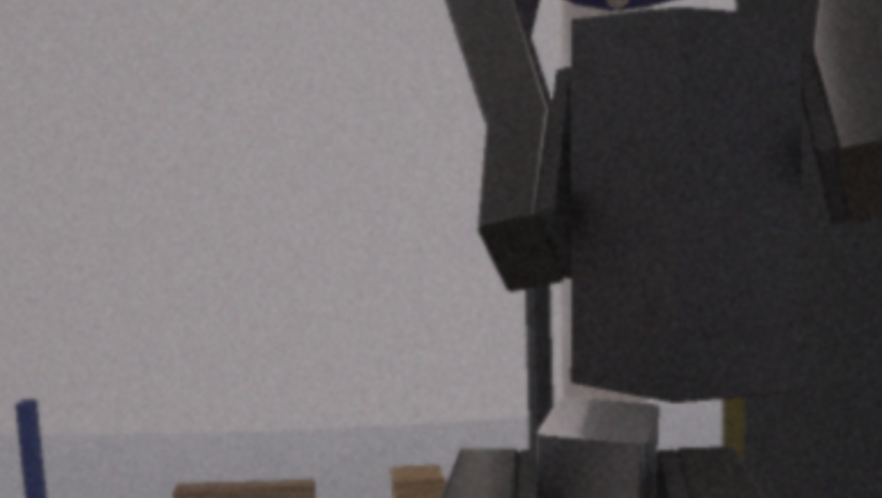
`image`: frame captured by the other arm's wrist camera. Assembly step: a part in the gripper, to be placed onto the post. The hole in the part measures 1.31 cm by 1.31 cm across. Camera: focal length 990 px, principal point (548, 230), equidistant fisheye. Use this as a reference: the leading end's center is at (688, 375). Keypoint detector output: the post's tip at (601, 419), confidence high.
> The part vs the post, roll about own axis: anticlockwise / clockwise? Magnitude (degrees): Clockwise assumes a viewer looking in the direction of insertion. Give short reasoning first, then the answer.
Across its leading end, its midline runs from (583, 370) to (795, 378)
Matched to the post, that would run from (583, 370) to (795, 378)
So it's rolled about 0°
Answer: 0 deg
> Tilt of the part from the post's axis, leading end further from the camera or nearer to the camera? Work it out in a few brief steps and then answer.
If it were straight, the part would be seen about 71° from end-on
It's seen about 78° from end-on
Its rear end leans 78 - 71 = 7° further from the camera, so its leading end points nearer to the camera
Answer: nearer
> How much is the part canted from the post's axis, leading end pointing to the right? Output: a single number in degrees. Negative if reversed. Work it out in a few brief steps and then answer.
Leading end at (688, 375)
30 mm back along its center line: (691, 137)
If it were straight, that would be at (696, 138)
The difference has a component of 4.3 px to the left
At about 8.13 px/mm, that's 4.3 / 8.13 = 0.5 mm
Its rear end leans asin(0.5 / 30) = 1° that way, so its leading end points to the right
Answer: 1
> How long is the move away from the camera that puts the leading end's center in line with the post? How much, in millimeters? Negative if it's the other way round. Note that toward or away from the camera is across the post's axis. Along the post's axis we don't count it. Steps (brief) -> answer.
Leading end at (688, 375), post at (601, 419)
Gap along the axis ≈ 2.6 mm
Pushed straight on, it lands at (687, 393)
Its miss has a component of 27.8 px further from the camera
Scale that way ≈ 2.92 px/mm
Offset = 27.8 / 2.92 = 9.5 mm
Answer: -9.5
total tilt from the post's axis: 7 deg
